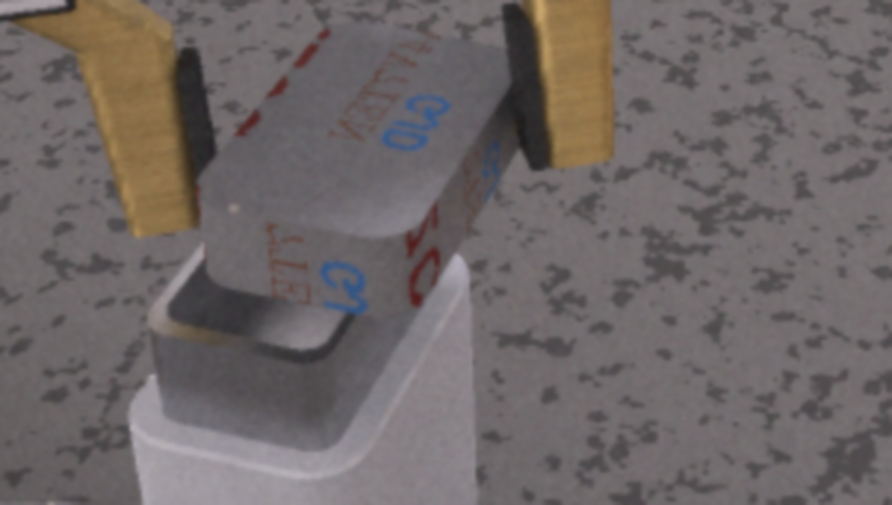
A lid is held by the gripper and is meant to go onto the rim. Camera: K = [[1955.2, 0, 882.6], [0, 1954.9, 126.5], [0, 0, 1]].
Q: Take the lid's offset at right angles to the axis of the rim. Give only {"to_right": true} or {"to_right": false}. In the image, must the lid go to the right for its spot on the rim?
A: {"to_right": false}
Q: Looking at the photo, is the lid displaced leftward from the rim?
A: No
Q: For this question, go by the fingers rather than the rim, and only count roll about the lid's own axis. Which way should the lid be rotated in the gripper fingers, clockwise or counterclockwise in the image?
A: Counterclockwise
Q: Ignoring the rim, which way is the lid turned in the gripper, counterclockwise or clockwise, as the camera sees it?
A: It's turned clockwise in the gripper.
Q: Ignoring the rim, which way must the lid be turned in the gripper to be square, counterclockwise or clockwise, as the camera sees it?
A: It must be turned counterclockwise in the gripper.
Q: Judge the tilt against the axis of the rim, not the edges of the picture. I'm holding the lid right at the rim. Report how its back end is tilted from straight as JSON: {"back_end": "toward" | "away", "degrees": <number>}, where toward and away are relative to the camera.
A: {"back_end": "away", "degrees": 2}
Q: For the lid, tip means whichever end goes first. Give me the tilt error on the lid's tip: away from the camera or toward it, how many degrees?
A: Toward the camera, 2°
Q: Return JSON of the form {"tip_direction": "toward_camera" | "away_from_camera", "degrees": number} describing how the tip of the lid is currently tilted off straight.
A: {"tip_direction": "toward_camera", "degrees": 2}
